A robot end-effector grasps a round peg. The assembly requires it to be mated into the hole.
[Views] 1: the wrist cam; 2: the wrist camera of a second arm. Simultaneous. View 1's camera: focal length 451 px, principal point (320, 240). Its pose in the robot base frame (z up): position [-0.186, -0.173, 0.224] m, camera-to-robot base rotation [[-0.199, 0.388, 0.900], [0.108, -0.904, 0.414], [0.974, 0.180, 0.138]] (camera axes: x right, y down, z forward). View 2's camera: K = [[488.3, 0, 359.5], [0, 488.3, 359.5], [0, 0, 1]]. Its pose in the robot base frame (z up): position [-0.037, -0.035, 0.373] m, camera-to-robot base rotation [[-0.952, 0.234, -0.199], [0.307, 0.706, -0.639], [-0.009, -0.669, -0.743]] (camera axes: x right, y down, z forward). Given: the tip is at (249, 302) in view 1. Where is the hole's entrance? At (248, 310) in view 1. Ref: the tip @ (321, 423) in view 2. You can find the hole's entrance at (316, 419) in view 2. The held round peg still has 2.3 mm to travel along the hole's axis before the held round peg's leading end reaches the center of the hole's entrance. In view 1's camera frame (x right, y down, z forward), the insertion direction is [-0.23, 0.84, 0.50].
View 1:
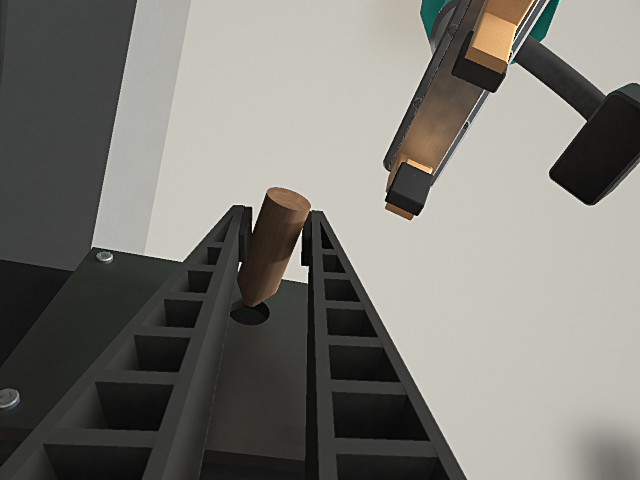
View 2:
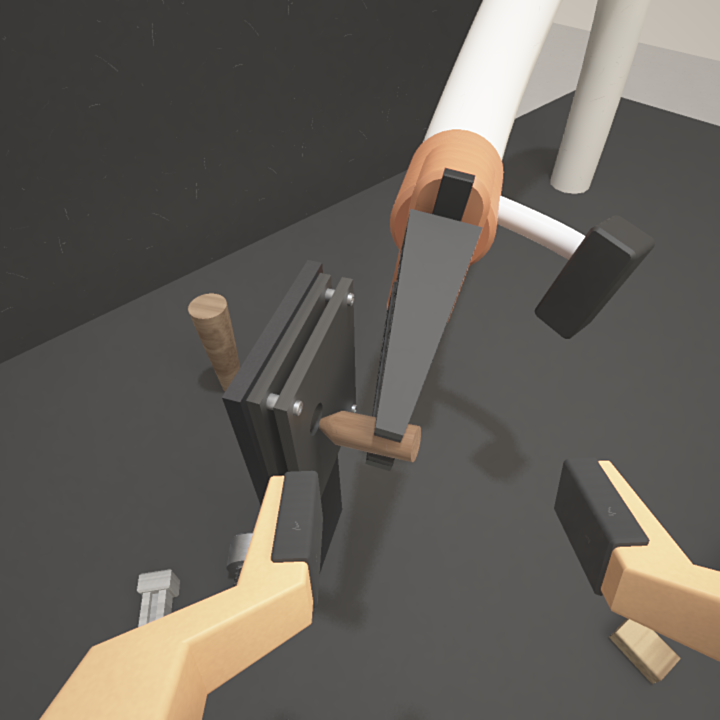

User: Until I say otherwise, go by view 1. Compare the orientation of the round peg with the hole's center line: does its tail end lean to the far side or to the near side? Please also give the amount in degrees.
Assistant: 2.8° to the far side
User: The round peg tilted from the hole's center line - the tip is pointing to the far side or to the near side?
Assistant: Near side
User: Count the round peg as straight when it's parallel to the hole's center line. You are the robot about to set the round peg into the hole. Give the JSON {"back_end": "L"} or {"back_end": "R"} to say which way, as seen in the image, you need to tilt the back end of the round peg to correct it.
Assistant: {"back_end": "L"}
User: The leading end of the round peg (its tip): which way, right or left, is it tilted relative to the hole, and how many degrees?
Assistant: Left, 8.0°
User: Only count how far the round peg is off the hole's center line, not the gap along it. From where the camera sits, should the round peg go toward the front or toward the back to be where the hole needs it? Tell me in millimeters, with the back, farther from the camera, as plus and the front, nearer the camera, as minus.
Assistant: -1.2 mm
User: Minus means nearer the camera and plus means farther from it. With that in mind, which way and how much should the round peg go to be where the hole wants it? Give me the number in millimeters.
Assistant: -1.2 mm
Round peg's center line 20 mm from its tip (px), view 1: (270, 247)
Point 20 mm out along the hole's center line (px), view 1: (259, 255)
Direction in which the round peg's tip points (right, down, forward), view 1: [-0.36, 0.83, 0.43]
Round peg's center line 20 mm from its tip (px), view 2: (373, 434)
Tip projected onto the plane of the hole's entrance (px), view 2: (315, 422)
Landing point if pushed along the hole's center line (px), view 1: (248, 308)
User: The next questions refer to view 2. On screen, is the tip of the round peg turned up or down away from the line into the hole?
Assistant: down
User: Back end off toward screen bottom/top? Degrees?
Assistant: Toward screen top, 2.0°
